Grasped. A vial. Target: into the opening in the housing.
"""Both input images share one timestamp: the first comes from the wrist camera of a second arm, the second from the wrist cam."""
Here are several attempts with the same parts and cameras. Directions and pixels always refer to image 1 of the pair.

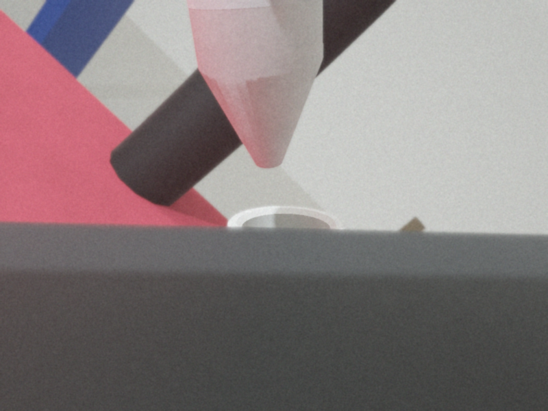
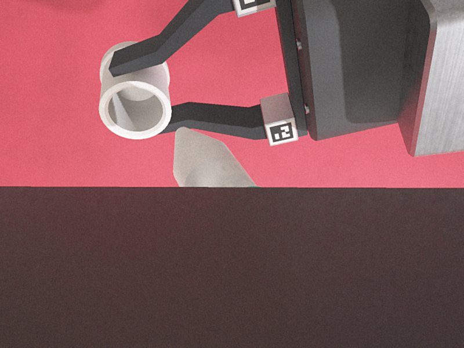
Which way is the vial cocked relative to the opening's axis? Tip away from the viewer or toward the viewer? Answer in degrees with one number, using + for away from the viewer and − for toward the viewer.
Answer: 15.3
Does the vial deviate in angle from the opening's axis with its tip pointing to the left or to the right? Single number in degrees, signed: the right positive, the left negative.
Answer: 4.6
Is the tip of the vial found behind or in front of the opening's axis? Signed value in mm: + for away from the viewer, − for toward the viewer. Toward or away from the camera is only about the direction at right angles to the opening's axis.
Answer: -20.1
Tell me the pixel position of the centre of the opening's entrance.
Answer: [286, 221]
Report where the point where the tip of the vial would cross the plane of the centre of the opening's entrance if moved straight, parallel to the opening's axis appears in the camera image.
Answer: [268, 247]

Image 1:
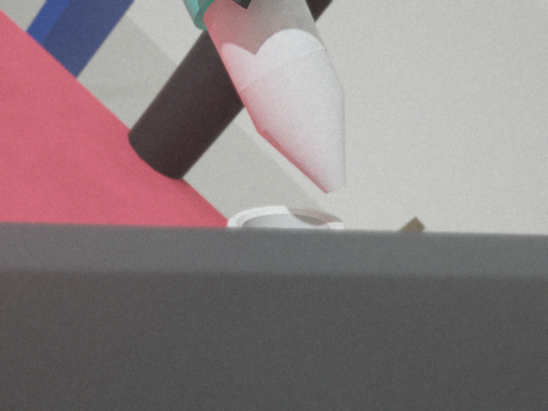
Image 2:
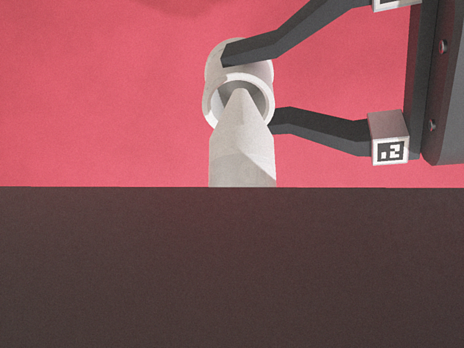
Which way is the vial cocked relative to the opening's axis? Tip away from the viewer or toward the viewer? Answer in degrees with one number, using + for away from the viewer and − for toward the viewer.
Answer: -4.0
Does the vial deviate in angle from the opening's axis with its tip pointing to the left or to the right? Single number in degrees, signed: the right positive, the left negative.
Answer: 27.1
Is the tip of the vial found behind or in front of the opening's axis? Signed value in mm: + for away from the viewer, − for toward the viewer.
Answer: -3.7
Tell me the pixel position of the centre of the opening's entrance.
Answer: [286, 221]
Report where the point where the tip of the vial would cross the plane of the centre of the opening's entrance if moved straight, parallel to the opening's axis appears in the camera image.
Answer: [332, 228]

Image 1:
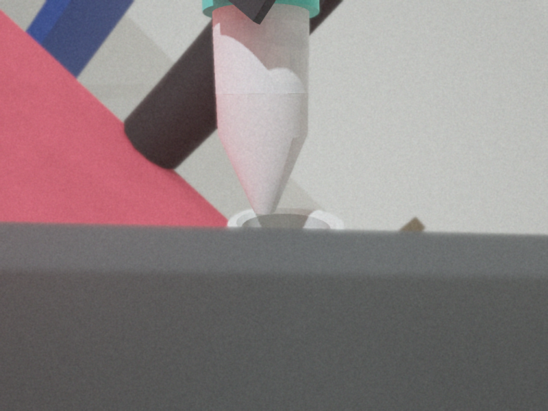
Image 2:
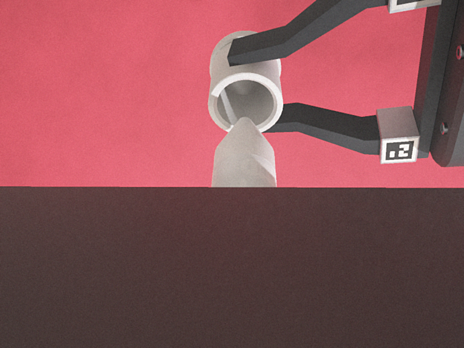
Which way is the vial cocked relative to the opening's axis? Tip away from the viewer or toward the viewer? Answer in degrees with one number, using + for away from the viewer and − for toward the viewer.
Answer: -1.0
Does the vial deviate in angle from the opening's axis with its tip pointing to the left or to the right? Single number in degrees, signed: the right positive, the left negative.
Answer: 1.4
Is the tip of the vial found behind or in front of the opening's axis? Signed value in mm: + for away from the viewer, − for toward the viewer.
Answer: 2.0
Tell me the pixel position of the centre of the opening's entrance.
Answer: [286, 221]
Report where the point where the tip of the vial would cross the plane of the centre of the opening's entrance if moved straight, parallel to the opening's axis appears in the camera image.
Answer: [264, 219]

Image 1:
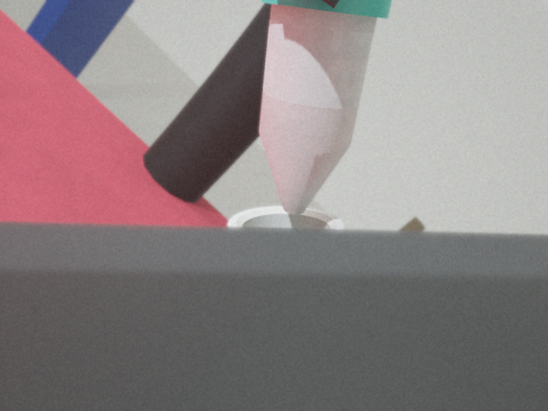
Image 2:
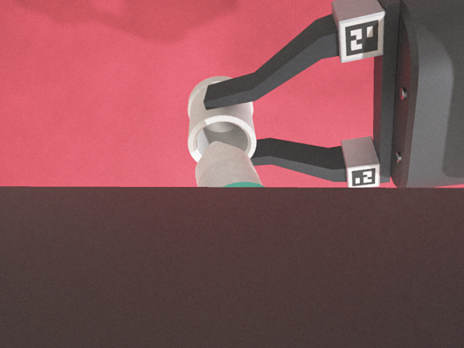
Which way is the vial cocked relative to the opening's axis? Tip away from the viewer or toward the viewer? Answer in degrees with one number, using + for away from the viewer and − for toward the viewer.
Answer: 10.2
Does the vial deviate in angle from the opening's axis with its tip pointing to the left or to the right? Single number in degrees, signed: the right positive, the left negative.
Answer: -6.1
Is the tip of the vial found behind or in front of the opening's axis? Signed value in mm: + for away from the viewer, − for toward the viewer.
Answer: 2.7
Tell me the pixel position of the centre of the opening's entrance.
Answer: [286, 221]
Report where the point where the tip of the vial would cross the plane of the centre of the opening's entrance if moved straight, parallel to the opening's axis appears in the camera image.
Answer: [293, 219]
